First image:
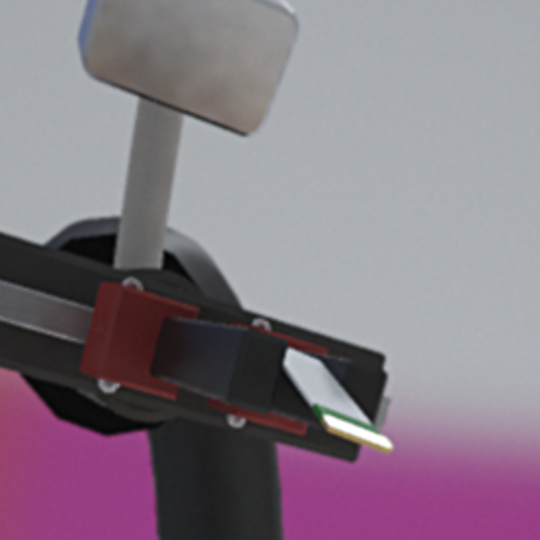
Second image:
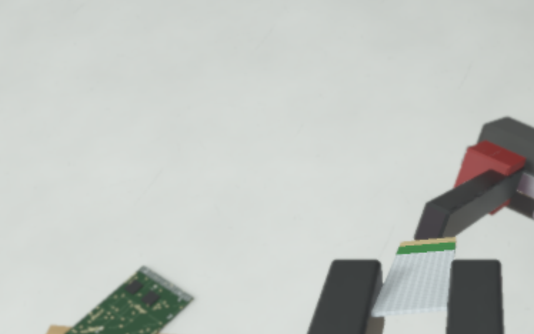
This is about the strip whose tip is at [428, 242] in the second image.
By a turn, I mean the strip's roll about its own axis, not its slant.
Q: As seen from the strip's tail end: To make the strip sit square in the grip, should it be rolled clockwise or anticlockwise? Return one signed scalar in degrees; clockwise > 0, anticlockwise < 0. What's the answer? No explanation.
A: 5
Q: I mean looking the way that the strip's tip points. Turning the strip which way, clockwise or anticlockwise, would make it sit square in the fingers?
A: clockwise
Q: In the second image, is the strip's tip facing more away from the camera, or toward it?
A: away
